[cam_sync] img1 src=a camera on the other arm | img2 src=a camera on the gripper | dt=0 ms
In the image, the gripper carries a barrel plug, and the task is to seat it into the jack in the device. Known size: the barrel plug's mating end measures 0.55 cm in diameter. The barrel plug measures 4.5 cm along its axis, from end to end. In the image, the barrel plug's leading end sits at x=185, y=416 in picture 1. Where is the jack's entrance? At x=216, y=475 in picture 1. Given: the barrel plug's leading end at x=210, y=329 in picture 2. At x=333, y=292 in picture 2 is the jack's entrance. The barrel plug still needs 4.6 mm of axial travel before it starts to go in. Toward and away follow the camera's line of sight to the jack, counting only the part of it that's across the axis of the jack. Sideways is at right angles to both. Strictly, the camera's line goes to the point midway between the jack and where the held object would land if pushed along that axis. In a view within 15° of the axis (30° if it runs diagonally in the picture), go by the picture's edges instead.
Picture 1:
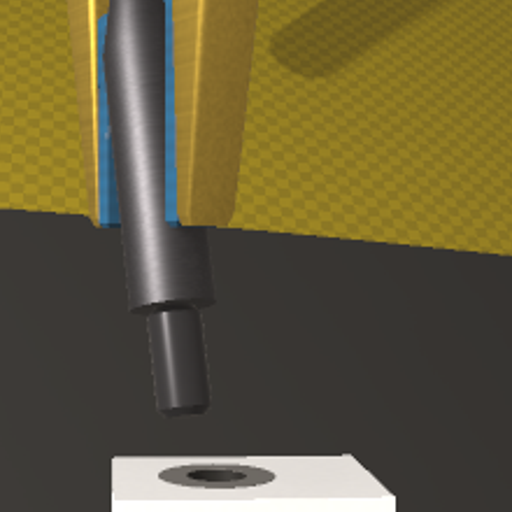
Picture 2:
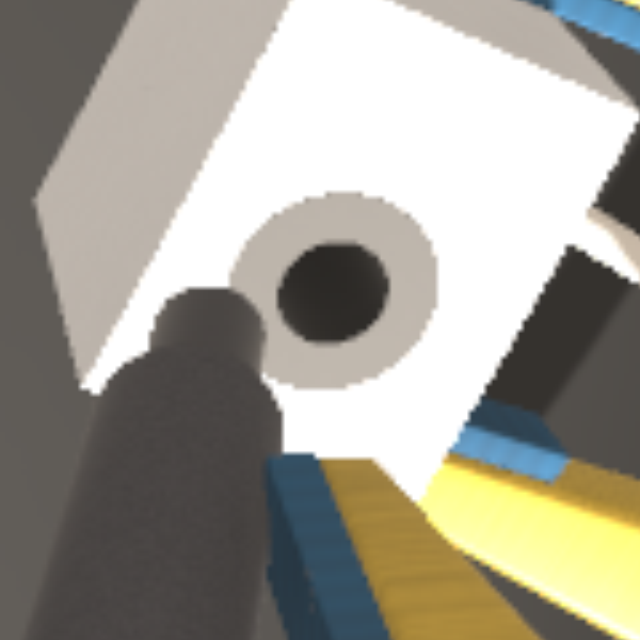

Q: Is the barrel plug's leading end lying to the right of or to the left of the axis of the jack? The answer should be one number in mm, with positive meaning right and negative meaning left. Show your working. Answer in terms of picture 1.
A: Tip at x=185, y=416, jack at x=216, y=475
Gap along the axis ≈ 4.6 mm
Pushed straight in, it lands at x=185, y=462
Its miss has a component of 31.7 px left
Scale that way ≈ 10.37 px/mm
Offset = 31.7 / 10.37 = 3.1 mm
=> -3.1
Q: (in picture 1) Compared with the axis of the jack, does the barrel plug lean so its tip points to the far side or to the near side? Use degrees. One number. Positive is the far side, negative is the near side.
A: -12
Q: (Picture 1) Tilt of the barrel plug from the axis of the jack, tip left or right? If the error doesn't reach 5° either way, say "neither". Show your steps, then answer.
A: Tip at x=185, y=416
30 mm back along its center line: x=152, y=126
If it were straight, that would be at x=186, y=110
The difference has a component of 35.6 px left
At about 9.96 px/mm, that's 35.6 / 9.96 = 3.6 mm
Its tail end leans asin(3.6 / 30) = 7° that way, so its tip points right
=> right
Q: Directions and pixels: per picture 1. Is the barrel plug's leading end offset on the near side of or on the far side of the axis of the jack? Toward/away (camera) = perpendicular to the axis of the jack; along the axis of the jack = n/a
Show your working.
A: Picture 1: tip at x=185, y=416, jack at x=216, y=475
Picture 2: tip at x=210, y=329, jack at x=333, y=292
Let g be the gap along the axis, d the offset away from picture 1's camera, and s the offset to the right in picture 1
s ≈ -3.1 mm
In picture 1 it looks 5.8 mm out along the axis: 0.98 g + 0.21 d = 5.8
In picture 2 it looks -1.0 mm out along the axis: 0.46 g - 0.74 d - 0.5 s = -1.0
Solving: g = 4.6 mm, d = 6.3 mm
=> far side
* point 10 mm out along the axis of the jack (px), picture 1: x=218, y=369
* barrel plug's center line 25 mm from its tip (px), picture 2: x=152, y=592
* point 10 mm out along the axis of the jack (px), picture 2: x=375, y=380
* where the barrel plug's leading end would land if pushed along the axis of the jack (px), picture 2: x=195, y=290
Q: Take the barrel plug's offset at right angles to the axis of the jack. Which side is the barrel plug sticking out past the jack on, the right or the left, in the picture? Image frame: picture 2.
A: left
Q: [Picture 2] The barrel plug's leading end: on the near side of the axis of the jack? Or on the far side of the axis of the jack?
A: near side
